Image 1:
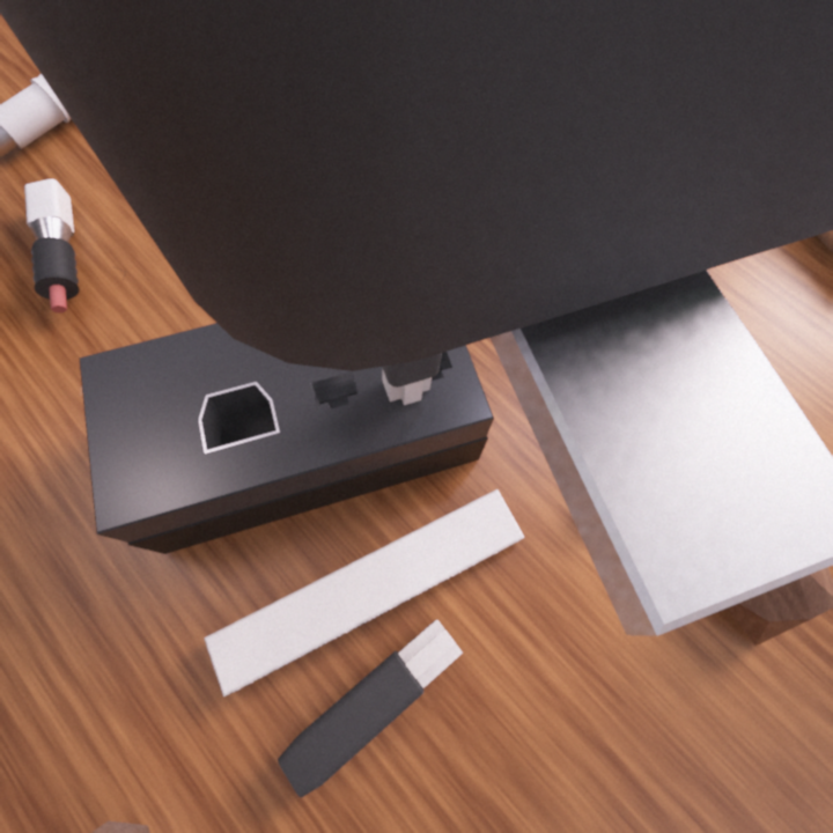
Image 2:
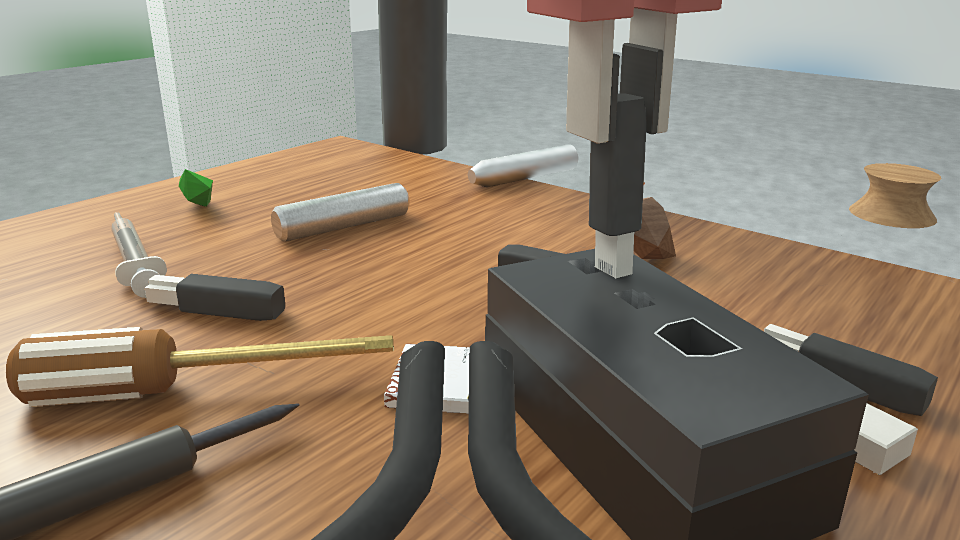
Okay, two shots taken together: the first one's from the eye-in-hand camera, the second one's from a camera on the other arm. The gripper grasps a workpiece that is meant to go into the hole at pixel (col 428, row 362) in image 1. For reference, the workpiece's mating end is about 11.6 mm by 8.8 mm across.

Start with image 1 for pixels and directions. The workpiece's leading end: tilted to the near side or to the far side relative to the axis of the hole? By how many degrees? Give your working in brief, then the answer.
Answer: If it were straight, the workpiece would be seen about 23° from end-on
It's seen about 25° from end-on
Its upper end leans 25 - 23 = 2° to the far side, so its leading end points to the near side
=> Near side, 2°
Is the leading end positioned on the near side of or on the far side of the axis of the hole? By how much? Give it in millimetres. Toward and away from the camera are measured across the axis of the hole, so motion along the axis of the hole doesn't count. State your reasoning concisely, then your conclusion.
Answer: Image 1: leading end at [406, 385], hole at [428, 362]
Image 2: leading end at [613, 271], hole at [585, 265]
Let g be the gap along the axis, d the offset away from image 1's camera, and s the offset to the right in image 1
s ≈ -6.2 mm
In image 1 it looks -6.9 mm out along the axis: 0.43 g + 0.9 d + 0.04 s = -6.9
In image 2 it looks -1.1 mm out along the axis: 0.92 g - 0.11 d + 0.38 s = -1.1
Solving: g = 0.5 mm, d = -7.6 mm
=> Near side, 7.6 mm
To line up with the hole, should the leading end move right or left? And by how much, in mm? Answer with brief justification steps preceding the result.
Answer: Leading end at [406, 385], hole at [428, 362]
Gap along the axis ≈ 0.5 mm
Pushed straight in, it lands at [406, 386]
Its miss has a component of 21.9 px left
Scale that way ≈ 3.54 px/mm
Offset = 21.9 / 3.54 = 6.2 mm
=> Right, 6.2 mm
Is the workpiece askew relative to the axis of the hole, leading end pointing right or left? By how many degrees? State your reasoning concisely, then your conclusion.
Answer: Leading end at [406, 385]
10 mm back along its center line: [407, 369]
If it were straight, that would be at [405, 370]
The difference has a component of 1.3 px right
At about 3.81 px/mm, that's 1.3 / 3.81 = 0.3 mm
Its upper end leans asin(0.3 / 10) = 2° that way, so its leading end points left
=> Left, 2°
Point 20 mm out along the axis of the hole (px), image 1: [431, 327]
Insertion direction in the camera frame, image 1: [-0.01, 0.35, 0.94]
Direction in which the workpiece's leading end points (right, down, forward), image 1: [-0.04, 0.39, 0.92]
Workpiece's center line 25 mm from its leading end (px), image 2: [615, 198]
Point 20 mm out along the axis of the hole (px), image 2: [589, 209]
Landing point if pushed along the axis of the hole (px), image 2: [613, 272]
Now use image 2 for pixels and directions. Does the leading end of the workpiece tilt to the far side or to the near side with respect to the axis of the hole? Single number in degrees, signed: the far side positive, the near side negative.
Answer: -1
